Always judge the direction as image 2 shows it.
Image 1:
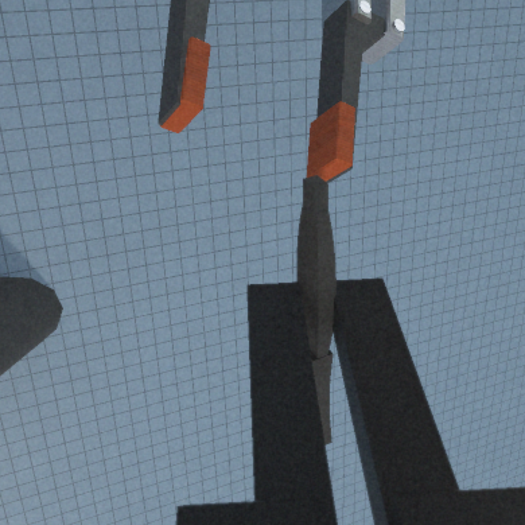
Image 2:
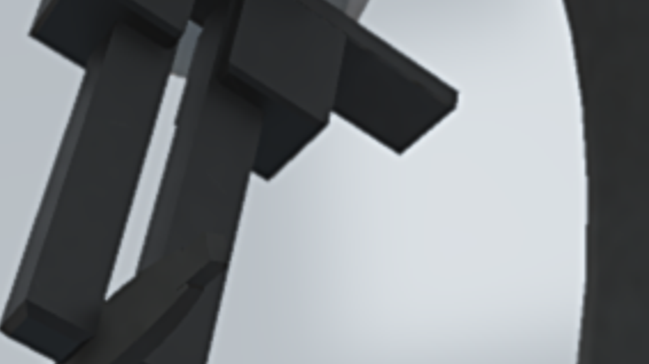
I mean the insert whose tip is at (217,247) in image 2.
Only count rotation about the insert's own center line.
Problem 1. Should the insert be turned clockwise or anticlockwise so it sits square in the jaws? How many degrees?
clockwise, 23°

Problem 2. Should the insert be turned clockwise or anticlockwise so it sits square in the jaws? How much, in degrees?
clockwise, 23°
